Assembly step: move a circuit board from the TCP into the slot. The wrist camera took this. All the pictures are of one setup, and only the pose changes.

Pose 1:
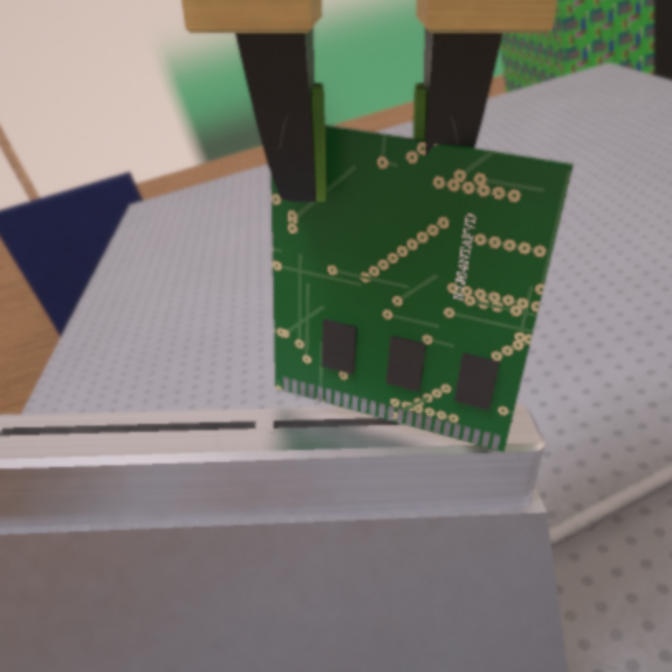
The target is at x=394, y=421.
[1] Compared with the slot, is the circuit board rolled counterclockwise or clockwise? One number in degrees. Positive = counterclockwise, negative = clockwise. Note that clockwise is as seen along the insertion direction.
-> -25
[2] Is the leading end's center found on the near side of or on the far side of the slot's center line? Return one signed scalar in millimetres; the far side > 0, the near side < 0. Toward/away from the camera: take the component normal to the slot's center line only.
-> -3
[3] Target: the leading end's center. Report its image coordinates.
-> x=385, y=417
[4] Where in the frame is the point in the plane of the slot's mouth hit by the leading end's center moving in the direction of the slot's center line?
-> x=384, y=427

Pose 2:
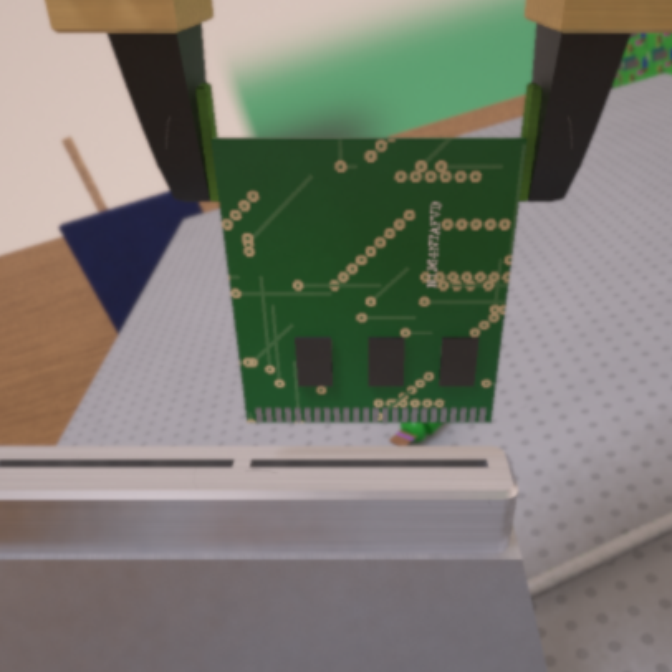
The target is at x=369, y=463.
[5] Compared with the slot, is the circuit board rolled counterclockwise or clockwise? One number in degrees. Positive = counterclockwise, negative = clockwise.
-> 0
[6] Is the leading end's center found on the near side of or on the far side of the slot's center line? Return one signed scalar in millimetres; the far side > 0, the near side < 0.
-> 0
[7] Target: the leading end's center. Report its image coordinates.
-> x=369, y=421
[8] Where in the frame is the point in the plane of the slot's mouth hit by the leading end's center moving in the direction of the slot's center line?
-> x=369, y=463

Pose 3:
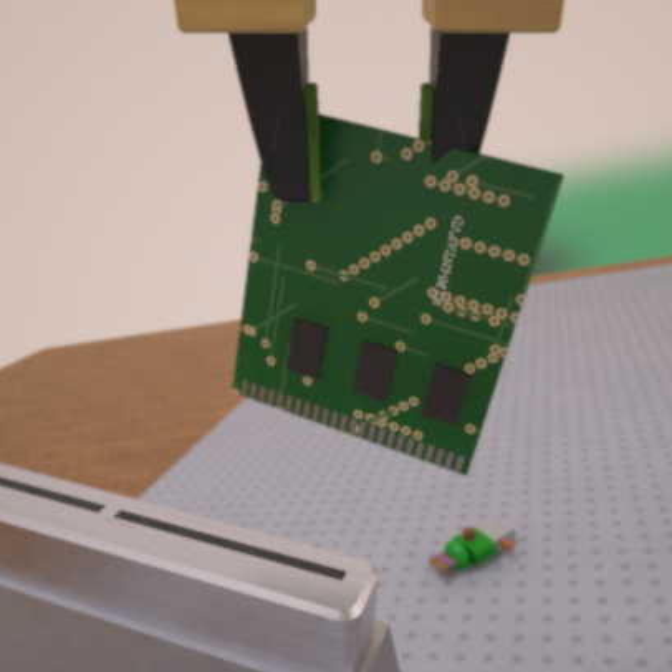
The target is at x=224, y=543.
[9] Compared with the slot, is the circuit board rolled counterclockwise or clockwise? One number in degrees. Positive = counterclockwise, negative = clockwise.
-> 0
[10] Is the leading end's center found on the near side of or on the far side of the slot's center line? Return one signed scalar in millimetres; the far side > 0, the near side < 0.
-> +5
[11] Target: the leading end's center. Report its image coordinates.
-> x=345, y=431
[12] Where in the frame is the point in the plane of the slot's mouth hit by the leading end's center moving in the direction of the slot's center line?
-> x=341, y=524

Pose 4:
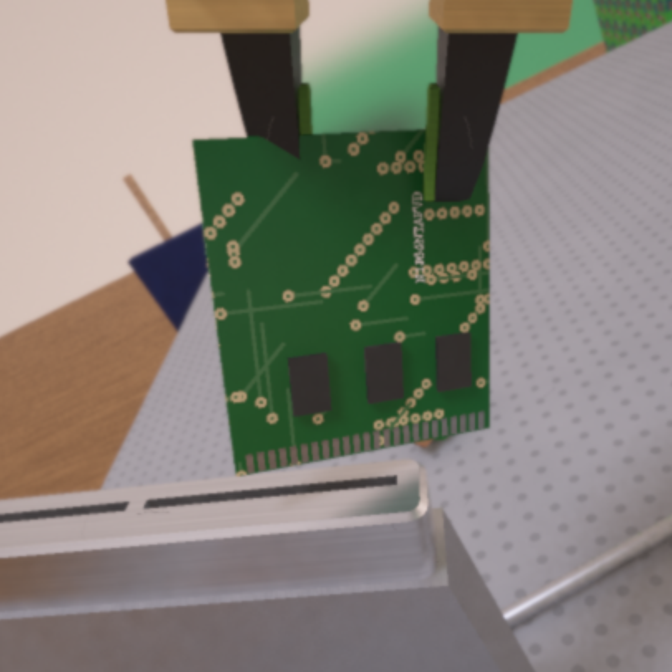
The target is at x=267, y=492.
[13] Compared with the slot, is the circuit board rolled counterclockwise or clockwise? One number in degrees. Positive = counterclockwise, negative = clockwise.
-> +22
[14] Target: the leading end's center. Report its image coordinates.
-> x=369, y=450
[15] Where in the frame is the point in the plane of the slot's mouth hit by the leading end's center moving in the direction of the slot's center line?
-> x=375, y=475

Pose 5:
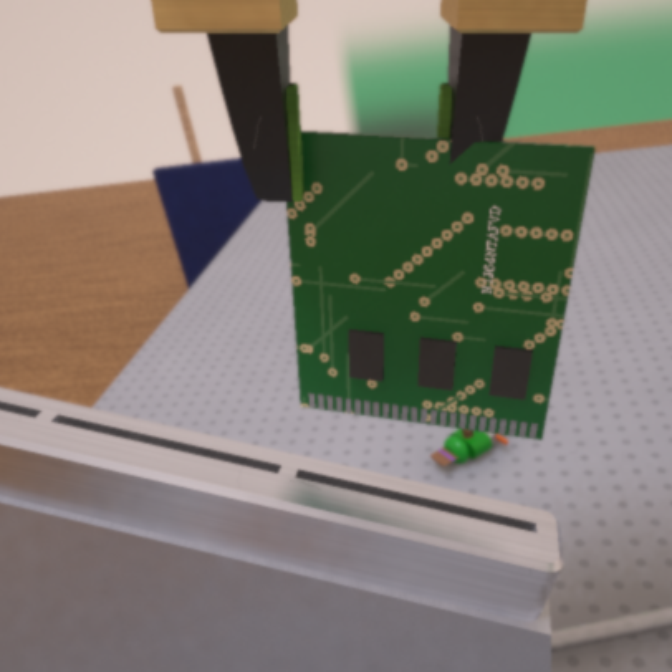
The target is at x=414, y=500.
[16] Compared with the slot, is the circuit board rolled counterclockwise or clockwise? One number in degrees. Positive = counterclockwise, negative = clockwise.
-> -3
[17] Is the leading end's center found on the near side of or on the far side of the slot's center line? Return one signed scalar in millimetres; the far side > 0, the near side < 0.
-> +7
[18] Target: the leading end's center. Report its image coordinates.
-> x=417, y=421
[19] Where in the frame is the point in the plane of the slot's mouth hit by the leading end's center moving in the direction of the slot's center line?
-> x=405, y=473

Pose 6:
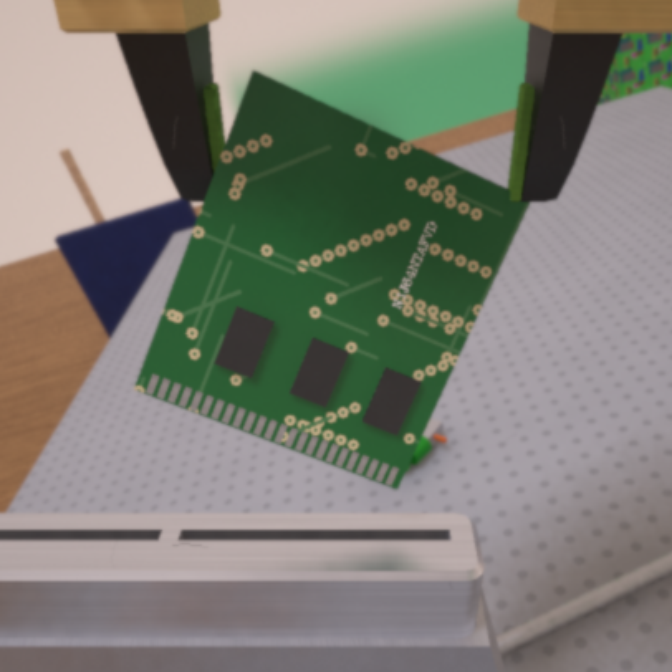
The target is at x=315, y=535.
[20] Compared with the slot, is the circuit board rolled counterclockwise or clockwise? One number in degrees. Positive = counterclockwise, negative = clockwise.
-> 0
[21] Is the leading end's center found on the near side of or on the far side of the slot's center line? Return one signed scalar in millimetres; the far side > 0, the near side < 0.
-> +6
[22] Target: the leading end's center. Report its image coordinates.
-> x=269, y=440
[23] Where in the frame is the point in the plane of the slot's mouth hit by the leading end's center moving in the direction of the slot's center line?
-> x=277, y=517

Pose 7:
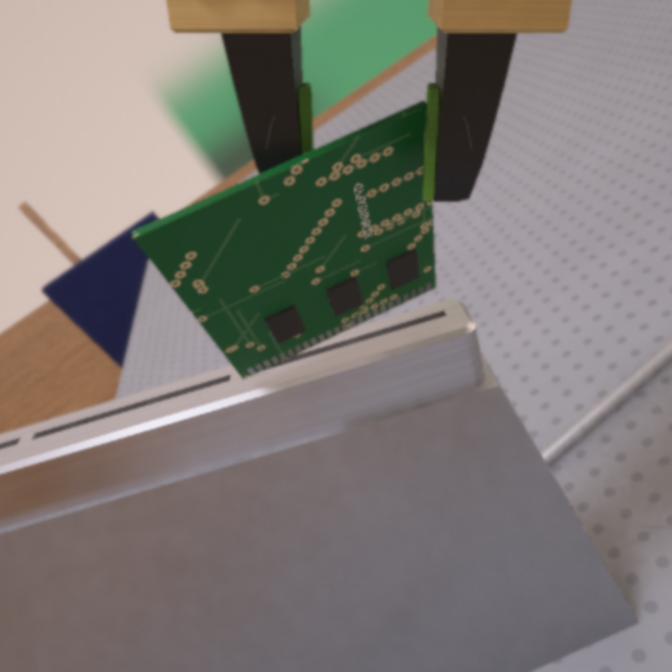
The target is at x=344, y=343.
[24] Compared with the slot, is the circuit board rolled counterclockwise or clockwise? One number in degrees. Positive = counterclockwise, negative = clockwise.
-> +11
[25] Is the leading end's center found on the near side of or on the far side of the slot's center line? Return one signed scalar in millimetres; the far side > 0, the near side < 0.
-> -3
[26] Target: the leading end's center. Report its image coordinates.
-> x=339, y=330
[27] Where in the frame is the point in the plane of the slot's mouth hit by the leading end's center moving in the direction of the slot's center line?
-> x=346, y=350

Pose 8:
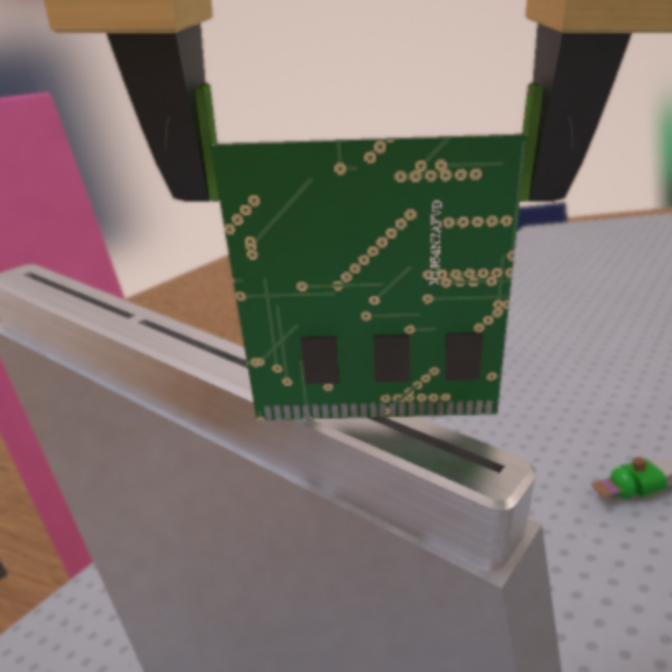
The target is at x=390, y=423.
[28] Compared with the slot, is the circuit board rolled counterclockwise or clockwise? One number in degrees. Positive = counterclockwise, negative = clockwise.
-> +34
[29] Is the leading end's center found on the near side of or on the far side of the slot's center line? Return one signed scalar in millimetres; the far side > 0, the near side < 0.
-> 0
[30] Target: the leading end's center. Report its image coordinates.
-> x=376, y=415
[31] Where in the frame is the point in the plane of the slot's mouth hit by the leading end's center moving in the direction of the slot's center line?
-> x=376, y=423
